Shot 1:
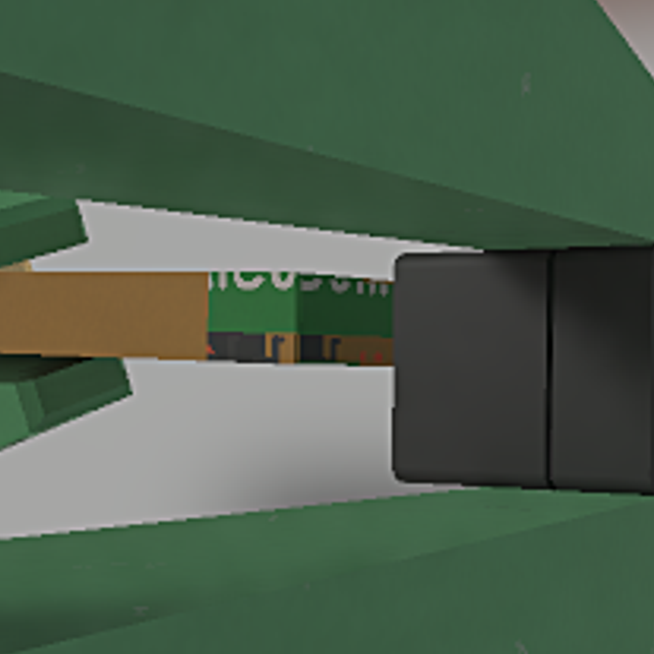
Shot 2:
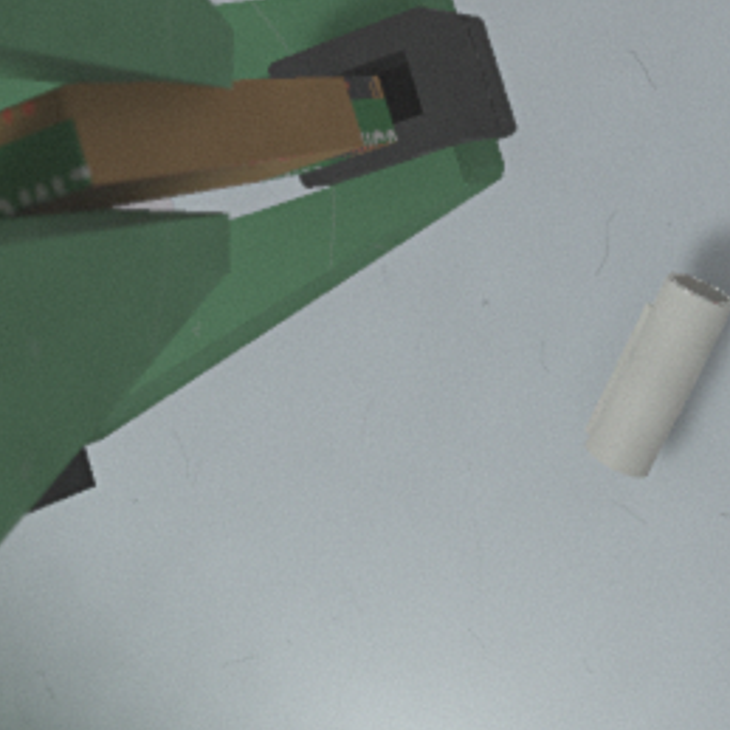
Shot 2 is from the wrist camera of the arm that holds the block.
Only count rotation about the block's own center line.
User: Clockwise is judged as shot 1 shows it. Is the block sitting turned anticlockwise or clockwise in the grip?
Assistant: Clockwise
